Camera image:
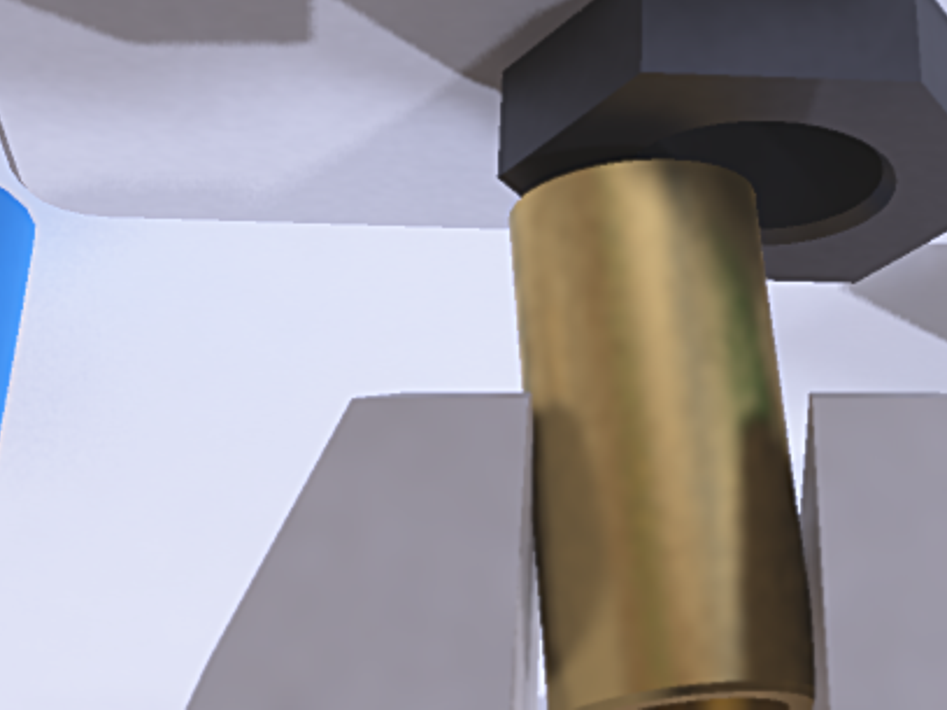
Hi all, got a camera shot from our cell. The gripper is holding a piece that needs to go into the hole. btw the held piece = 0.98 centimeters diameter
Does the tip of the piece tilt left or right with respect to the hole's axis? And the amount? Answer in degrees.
Left, 6.3°
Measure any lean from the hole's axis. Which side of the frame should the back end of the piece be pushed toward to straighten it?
Left
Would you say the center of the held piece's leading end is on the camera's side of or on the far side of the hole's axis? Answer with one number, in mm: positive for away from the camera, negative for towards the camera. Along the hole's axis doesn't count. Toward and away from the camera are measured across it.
0.4
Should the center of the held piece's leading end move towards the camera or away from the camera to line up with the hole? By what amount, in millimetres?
Towards, 0.4 mm
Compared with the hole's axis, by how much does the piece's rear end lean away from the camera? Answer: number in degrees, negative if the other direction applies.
4.4
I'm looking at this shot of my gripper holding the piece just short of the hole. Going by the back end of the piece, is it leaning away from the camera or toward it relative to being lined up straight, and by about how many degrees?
Away from the camera, 4.4°
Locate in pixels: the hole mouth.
(757, 186)
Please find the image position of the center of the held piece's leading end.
(631, 209)
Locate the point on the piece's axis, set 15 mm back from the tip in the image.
(673, 596)
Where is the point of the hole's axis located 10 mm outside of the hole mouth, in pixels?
(762, 430)
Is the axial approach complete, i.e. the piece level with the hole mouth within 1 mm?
Yes
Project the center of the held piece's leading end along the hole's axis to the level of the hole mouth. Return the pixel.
(632, 191)
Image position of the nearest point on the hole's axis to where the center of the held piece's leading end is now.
(757, 204)
